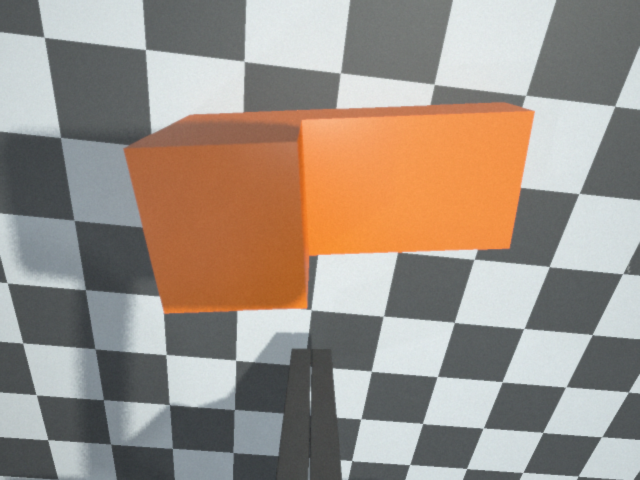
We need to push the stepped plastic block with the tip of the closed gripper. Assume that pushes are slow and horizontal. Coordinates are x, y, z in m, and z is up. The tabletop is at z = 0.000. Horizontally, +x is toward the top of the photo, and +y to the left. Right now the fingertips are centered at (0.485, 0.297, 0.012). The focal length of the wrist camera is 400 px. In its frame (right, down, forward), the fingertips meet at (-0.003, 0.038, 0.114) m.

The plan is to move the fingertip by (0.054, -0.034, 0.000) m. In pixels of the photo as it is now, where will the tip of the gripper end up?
(456, 192)

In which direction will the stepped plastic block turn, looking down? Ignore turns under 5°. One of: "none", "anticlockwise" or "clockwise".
anticlockwise
